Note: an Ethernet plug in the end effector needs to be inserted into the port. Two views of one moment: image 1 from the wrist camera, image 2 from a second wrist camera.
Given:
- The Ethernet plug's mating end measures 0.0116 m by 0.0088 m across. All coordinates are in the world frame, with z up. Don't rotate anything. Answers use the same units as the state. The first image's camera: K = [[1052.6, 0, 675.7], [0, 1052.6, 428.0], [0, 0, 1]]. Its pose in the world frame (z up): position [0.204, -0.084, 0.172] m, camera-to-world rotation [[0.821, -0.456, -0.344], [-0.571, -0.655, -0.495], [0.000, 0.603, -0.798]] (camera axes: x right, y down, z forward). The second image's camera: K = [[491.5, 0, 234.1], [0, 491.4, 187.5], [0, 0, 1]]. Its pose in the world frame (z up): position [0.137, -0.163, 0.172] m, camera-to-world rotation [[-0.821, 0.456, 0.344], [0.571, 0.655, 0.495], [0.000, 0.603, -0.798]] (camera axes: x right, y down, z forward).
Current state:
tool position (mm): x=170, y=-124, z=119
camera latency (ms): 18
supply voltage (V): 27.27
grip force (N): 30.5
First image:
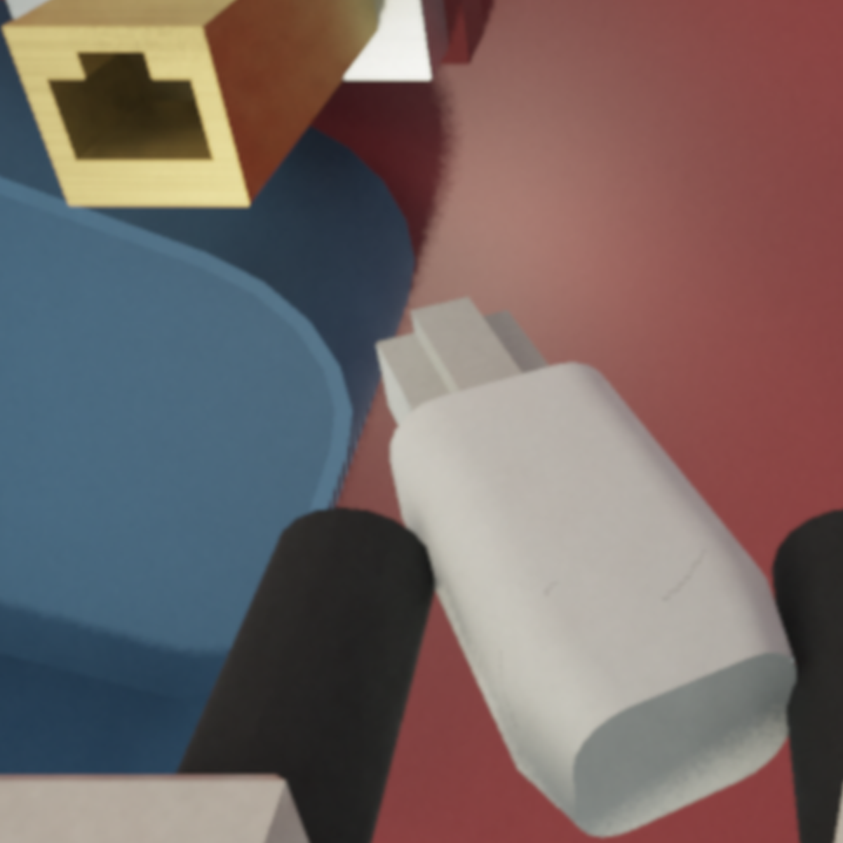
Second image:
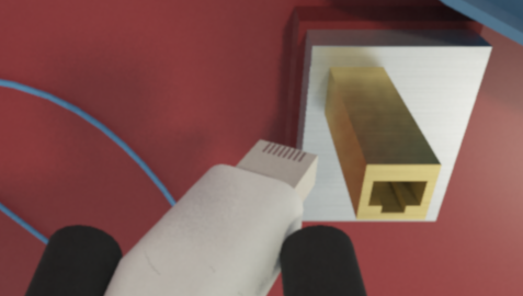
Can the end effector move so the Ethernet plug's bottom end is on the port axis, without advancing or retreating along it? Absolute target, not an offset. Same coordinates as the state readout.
x=157, y=-95, z=119
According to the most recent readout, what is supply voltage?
27.27 V
